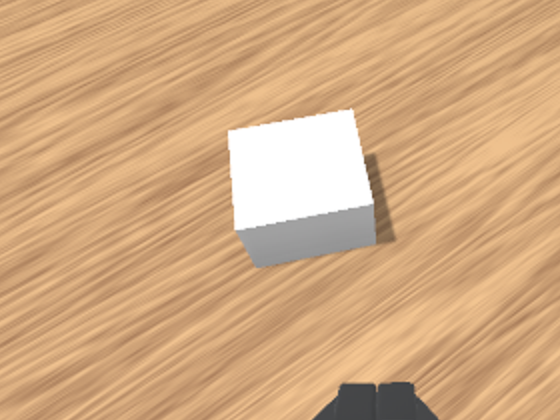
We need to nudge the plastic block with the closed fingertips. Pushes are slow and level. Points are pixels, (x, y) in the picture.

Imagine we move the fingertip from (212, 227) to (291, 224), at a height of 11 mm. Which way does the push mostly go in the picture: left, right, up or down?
right

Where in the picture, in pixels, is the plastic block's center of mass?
(303, 189)

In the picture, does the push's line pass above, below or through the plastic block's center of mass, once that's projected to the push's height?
Below it

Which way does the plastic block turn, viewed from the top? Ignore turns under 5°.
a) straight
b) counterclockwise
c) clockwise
b
